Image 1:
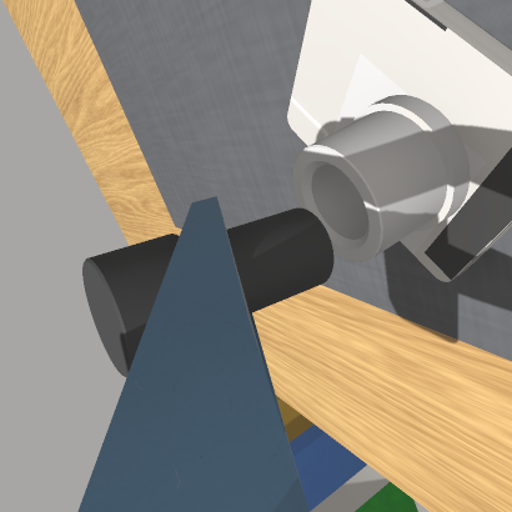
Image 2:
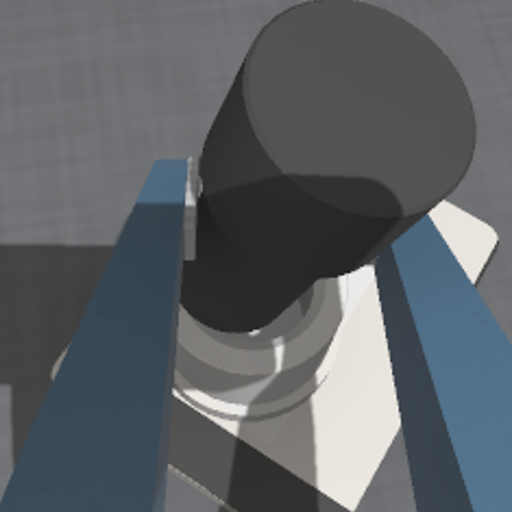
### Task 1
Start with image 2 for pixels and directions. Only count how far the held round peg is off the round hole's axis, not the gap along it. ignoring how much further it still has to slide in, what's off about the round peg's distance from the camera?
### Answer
it's too close
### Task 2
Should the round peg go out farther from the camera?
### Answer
Yes
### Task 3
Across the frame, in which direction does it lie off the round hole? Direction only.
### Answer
left
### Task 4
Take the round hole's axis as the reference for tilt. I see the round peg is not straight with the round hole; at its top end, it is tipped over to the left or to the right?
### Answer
It is tipped to the right.
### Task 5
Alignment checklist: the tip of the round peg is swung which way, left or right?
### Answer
left
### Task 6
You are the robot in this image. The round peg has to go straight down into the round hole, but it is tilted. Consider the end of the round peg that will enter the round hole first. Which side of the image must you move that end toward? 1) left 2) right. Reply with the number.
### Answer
2
